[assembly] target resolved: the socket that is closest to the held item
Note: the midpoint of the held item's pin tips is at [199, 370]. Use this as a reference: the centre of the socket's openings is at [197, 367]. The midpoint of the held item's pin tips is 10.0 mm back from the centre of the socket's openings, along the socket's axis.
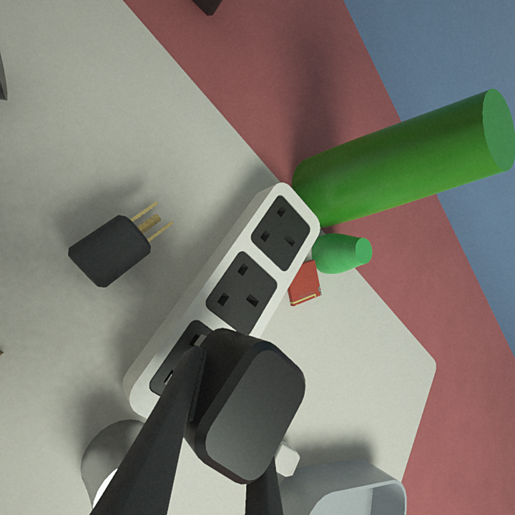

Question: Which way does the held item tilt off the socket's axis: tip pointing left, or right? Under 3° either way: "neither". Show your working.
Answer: Tip at [199, 370]
50 mm back along its center line: [251, 406]
If it were straight, that would be at [250, 406]
The difference has a component of 0.7 px right
At about 2.39 px/mm, that's 0.7 / 2.39 = 0.3 mm
Its tail end leans asin(0.3 / 50) = 0° that way
Answer: neither
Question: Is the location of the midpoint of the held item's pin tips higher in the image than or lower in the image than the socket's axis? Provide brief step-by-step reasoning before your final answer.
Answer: Tip at [199, 370], socket at [197, 367]
Gap along the axis ≈ 10.0 mm
Pushed straight in, it lands at [192, 365]
Its miss has a component of 3.2 px up in the image
Scale that way ≈ 1.87 px/mm
Offset = 3.2 / 1.87 = 1.7 mm
Answer: higher
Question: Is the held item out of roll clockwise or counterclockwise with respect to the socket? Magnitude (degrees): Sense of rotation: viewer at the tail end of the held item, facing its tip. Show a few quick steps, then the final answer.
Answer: Across its tip, its midline runs from [181, 395] to [216, 346]
Matched to the socket, that would run from [183, 396] to [215, 345]
So it's rolled about 4° clockwise
Answer: clockwise, 4°
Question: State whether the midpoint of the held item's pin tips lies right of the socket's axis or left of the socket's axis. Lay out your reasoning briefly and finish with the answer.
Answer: Tip at [199, 370], socket at [197, 367]
Gap along the axis ≈ 10.0 mm
Pushed straight in, it lands at [192, 365]
Its miss has a component of 4.3 px left
Scale that way ≈ 1.77 px/mm
Offset = 4.3 / 1.77 = 2.4 mm
Answer: left
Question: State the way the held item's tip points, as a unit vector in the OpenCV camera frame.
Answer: [-0.53, 0.06, 0.85]
